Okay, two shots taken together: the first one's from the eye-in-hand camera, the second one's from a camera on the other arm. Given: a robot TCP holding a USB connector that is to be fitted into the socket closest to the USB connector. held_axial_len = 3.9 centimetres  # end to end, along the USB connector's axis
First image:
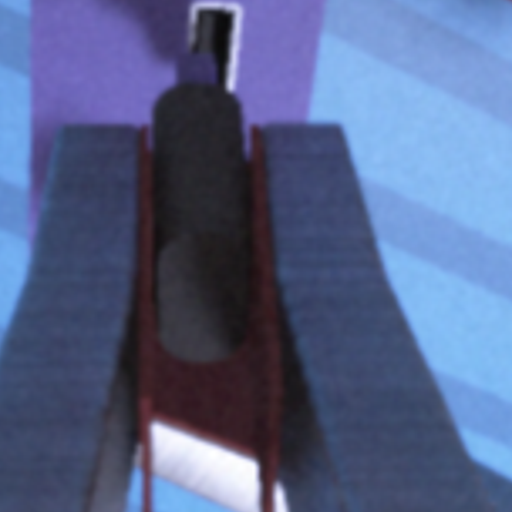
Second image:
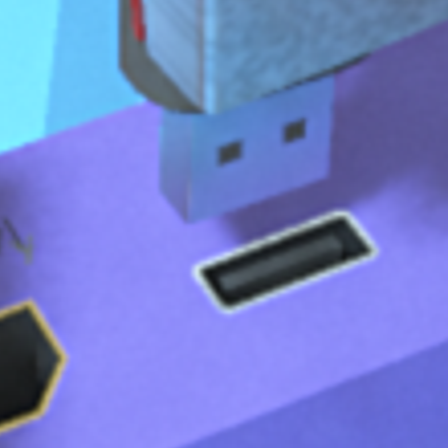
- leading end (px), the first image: (194, 95)
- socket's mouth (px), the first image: (212, 49)
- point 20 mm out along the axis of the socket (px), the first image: (218, 152)
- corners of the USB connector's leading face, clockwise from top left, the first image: (175, 51), (214, 51), (212, 137), (175, 138)
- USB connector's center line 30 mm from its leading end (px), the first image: (200, 247)
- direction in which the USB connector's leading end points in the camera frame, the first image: [0.02, -0.57, 0.82]
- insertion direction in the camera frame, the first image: [0.01, -0.64, 0.77]
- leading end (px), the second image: (244, 185)
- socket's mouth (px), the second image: (285, 261)
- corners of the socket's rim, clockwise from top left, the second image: (196, 269), (343, 214), (374, 253), (225, 310)
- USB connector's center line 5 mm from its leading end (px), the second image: (246, 132)
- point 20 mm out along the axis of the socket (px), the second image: (275, 54)
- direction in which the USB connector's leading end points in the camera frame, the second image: [-0.01, 0.78, 0.62]
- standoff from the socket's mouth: 6.8 mm
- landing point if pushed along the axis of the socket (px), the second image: (248, 252)
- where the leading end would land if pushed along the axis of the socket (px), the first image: (193, 62)

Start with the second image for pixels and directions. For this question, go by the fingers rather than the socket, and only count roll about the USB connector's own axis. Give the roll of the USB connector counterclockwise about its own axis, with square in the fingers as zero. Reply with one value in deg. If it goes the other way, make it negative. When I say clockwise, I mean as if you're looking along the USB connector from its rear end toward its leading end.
0

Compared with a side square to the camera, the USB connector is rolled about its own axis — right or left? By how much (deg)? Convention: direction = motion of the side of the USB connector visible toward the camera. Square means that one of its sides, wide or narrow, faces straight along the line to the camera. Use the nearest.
right, 32°

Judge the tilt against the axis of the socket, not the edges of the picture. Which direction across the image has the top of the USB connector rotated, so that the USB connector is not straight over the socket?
Right

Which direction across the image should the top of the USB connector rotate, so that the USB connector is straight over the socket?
Left

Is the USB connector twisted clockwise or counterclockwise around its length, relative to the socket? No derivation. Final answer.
counterclockwise

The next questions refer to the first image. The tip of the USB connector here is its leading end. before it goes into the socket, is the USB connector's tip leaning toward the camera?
no

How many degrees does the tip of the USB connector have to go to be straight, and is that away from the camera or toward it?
5°, toward the camera

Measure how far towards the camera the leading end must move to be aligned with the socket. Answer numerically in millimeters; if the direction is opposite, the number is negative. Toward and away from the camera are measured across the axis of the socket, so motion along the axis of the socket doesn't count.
1.7
